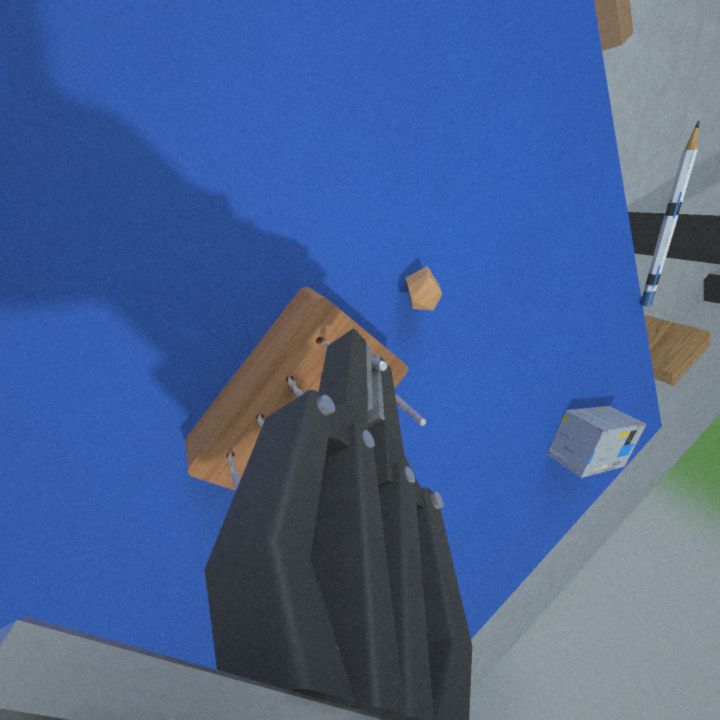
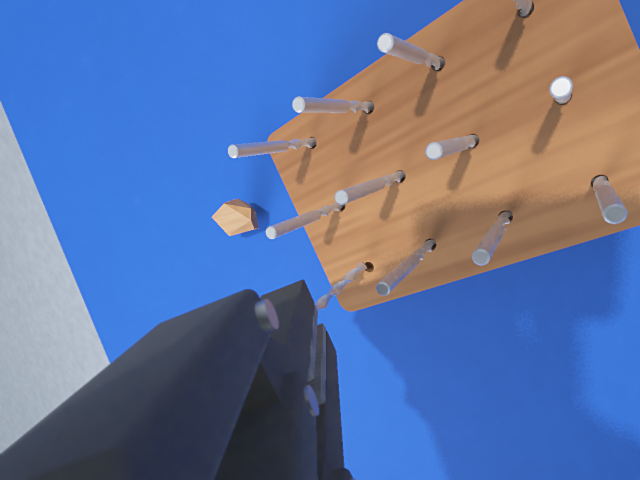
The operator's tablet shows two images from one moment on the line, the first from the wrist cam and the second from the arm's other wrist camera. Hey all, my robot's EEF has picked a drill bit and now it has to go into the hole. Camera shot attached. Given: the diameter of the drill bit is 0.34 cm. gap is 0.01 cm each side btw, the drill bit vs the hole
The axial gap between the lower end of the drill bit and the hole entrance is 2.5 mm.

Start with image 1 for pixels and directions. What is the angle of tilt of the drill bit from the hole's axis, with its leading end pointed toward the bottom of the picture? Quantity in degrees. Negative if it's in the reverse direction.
12
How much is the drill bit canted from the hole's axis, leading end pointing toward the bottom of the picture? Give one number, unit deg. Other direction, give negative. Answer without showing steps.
12
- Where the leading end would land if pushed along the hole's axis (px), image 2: [365, 263]
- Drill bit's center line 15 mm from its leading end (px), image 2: [339, 286]
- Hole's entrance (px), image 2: [368, 267]
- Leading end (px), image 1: [324, 343]
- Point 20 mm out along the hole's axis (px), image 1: [336, 356]
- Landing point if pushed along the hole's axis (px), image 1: [322, 341]
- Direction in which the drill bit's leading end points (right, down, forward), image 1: [-0.46, -0.18, 0.87]
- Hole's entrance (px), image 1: [319, 340]
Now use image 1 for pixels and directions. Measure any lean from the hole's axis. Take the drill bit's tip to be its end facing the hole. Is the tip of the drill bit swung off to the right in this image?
No.
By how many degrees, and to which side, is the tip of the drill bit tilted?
2° to the left
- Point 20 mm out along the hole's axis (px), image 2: [342, 286]
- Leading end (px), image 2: [362, 265]
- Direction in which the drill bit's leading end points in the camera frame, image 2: [0.56, -0.42, 0.71]
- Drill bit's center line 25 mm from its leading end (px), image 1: [347, 352]
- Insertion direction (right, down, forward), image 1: [-0.45, -0.38, 0.81]
